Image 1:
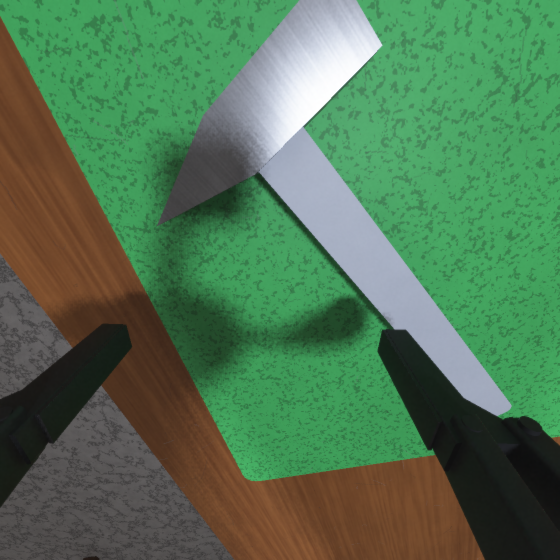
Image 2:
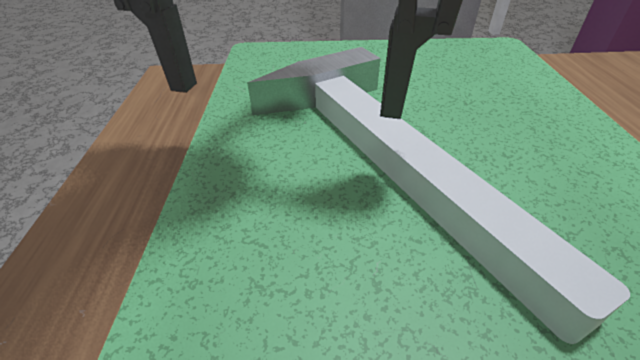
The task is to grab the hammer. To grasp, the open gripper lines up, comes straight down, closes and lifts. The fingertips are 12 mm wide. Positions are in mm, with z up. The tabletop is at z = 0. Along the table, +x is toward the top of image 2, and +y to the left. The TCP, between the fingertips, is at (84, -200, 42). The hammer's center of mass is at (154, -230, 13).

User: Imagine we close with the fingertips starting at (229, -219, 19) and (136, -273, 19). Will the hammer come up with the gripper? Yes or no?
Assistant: Yes
